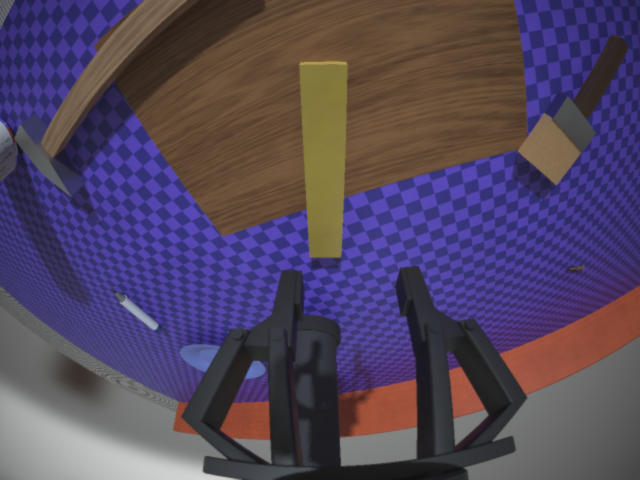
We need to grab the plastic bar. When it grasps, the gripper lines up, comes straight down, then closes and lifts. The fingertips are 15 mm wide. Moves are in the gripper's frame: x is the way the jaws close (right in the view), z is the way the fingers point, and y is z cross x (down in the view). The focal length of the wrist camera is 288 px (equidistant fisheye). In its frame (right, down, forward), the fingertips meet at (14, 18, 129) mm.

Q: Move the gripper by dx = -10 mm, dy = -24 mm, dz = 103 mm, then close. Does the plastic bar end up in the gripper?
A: No.

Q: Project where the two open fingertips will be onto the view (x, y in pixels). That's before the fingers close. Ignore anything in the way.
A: (293, 138) and (356, 136)

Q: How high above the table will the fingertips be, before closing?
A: 21 mm

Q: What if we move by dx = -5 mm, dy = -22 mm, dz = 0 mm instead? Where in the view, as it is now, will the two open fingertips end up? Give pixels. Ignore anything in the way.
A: (286, 246) and (393, 244)

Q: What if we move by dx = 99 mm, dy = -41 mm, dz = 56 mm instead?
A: (478, 146) and (533, 153)
